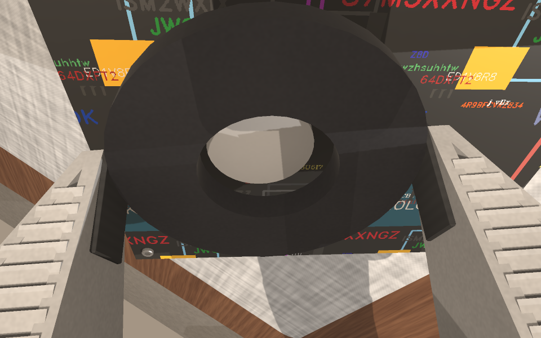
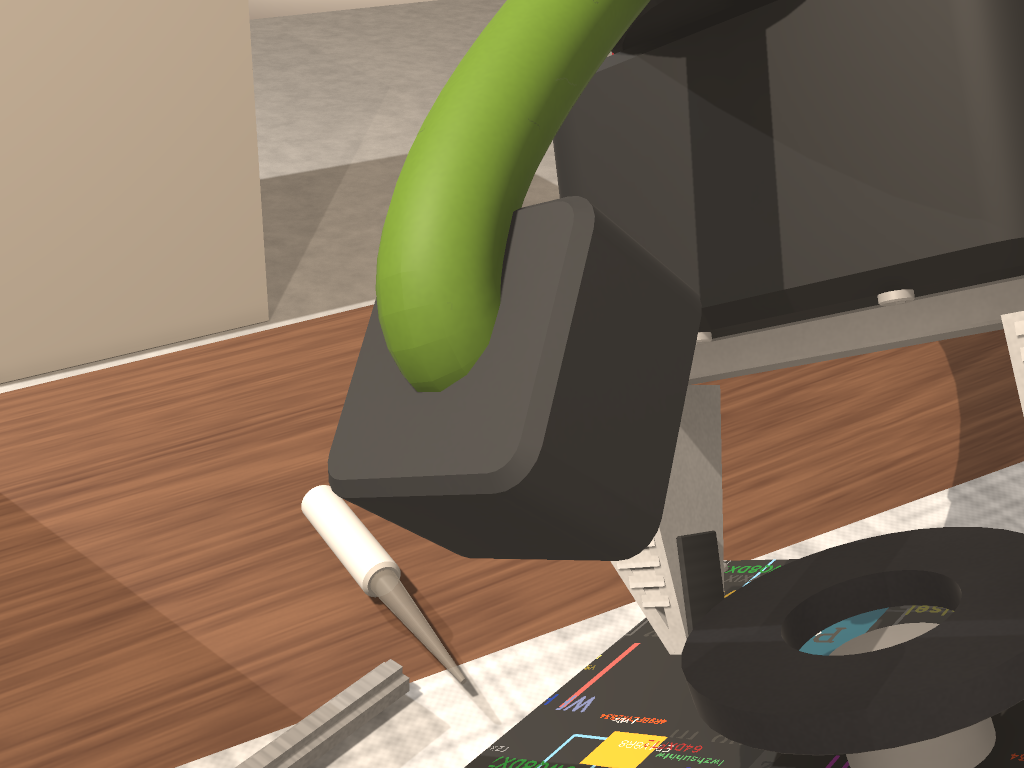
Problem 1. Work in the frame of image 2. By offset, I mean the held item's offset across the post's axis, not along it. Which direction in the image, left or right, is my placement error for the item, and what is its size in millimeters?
Left, 1 mm

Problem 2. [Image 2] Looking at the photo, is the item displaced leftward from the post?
Yes
